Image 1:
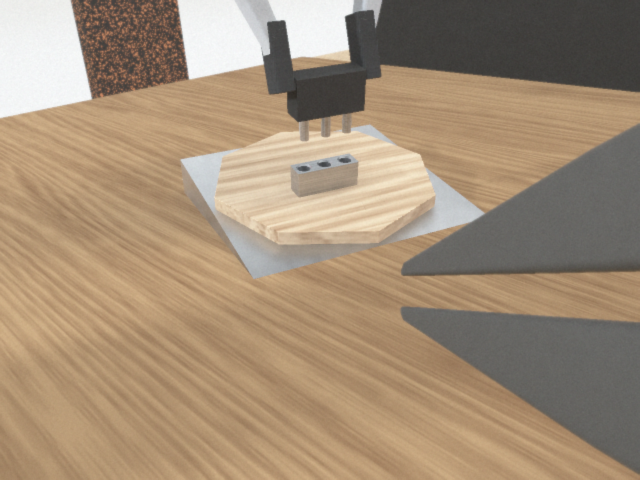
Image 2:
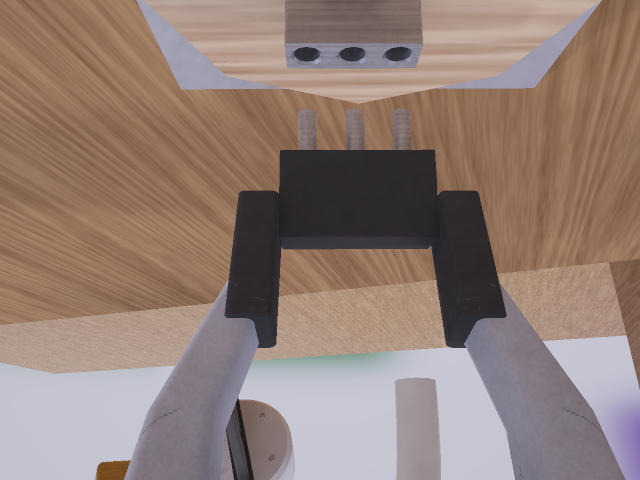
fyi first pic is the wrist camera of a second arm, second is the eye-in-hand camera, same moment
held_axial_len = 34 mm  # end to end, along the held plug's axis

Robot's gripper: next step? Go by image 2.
It's lined up and straight, so push it straight in.

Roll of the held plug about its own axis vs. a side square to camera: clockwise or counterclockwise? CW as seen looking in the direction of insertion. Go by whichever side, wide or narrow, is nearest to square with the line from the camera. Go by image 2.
clockwise
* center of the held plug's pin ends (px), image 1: (325, 135)
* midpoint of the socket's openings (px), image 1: (324, 163)
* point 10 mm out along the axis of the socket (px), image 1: (325, 146)
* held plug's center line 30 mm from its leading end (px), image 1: (326, 79)
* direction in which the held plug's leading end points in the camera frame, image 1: [-0.01, 0.83, 0.56]
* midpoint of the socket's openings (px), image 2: (352, 56)
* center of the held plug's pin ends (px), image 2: (354, 112)
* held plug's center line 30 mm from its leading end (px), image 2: (357, 225)
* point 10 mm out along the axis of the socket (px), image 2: (353, 90)
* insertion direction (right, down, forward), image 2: [0.00, -0.97, 0.24]
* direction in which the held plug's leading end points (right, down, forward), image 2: [0.00, -0.97, 0.24]
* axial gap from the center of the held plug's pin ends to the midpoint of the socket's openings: 16 mm
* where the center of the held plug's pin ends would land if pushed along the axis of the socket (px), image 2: (353, 57)
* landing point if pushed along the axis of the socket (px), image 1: (325, 163)

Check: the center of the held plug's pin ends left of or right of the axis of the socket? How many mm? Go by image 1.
0 mm
